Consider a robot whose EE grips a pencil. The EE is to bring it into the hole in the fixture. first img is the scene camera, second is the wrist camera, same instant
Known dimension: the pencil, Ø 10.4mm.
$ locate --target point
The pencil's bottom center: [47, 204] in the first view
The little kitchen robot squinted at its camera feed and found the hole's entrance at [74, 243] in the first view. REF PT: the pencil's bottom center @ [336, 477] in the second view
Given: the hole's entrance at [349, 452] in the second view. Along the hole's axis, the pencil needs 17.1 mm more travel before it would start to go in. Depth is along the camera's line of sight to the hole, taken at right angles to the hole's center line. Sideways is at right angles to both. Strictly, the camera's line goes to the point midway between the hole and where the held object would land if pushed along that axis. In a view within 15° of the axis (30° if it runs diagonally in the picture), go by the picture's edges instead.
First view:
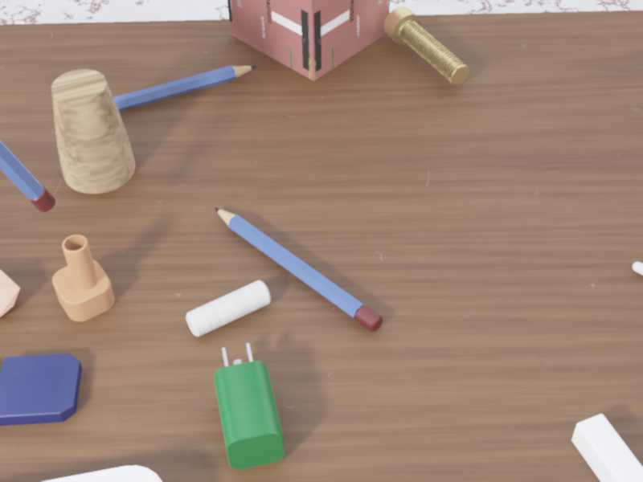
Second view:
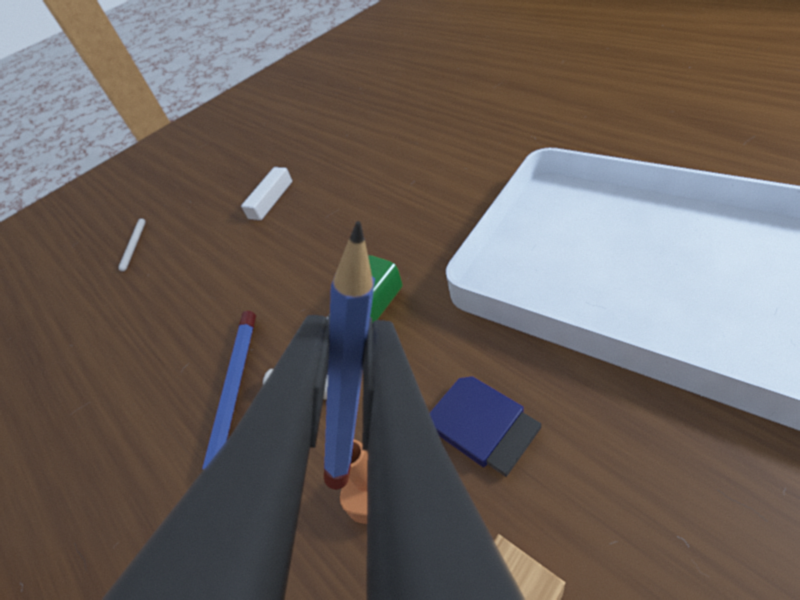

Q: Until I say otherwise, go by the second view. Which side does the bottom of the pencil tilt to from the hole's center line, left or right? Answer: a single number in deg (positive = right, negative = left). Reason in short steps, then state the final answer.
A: Bottom at [336, 477]
50 mm back along its center line: [341, 420]
If it were straight, that would be at [291, 421]
The difference has a component of 47.3 px right
At about 2.9 px/mm, that's 47.3 / 2.9 = 16.3 mm
Its back end leans asin(16.3 / 50) = 19° that way, so its bottom points left
Answer: -19

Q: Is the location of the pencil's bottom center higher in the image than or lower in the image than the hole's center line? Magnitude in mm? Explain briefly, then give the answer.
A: Bottom at [336, 477], hole at [349, 452]
Gap along the axis ≈ 17.1 mm
Pushed straight in, it lands at [348, 492]
Its miss has a component of 40.0 px down in the image
Scale that way ≈ 2.22 px/mm
Offset = 40.0 / 2.22 = 18.0 mm
Answer: lower, 18.0 mm
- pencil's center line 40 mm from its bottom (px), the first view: [8, 163]
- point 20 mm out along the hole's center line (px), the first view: [66, 216]
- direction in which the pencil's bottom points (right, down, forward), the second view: [-0.13, 0.65, 0.74]
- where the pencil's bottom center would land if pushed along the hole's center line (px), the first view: [54, 227]

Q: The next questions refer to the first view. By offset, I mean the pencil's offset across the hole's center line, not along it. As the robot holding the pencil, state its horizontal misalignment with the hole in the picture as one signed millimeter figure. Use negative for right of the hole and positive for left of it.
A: +7.8 mm
